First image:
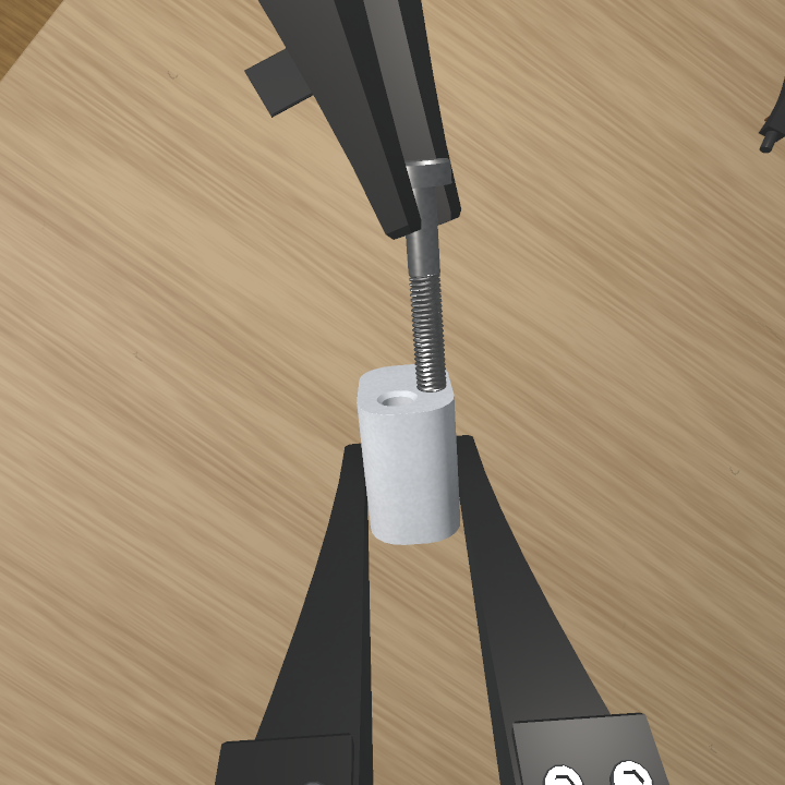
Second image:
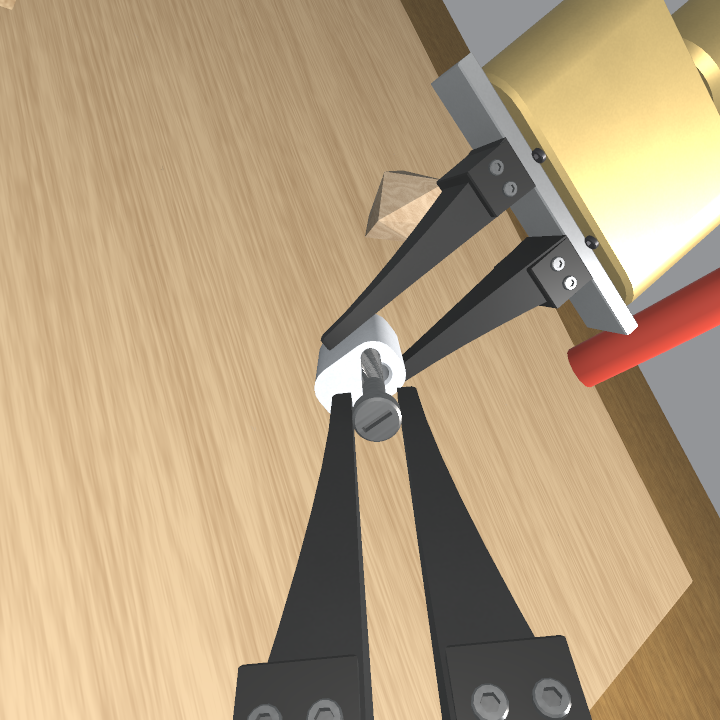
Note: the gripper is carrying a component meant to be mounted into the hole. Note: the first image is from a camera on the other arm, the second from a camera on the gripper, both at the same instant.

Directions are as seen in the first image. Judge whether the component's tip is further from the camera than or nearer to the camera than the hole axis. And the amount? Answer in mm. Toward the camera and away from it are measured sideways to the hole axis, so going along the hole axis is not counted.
Nearer, 2 mm
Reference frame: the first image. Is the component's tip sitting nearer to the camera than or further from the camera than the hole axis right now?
Nearer
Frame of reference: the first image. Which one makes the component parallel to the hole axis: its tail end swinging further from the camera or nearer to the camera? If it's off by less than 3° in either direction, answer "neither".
neither
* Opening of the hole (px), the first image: [397, 398]
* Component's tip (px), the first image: [431, 387]
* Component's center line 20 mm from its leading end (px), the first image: [425, 285]
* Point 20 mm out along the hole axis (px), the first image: [388, 299]
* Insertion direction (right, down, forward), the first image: [0.08, 0.93, 0.36]
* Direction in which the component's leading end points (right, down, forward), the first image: [0.08, 0.93, 0.36]
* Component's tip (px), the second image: [370, 357]
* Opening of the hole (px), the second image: [378, 374]
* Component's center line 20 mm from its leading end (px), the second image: [373, 383]
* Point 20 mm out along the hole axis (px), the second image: [382, 402]
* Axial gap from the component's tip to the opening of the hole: 2 mm
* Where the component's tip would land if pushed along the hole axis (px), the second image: [370, 354]
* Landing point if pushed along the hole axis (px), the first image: [432, 398]
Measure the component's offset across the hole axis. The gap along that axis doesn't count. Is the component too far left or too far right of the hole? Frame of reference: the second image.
left
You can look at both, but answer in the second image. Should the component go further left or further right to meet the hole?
right
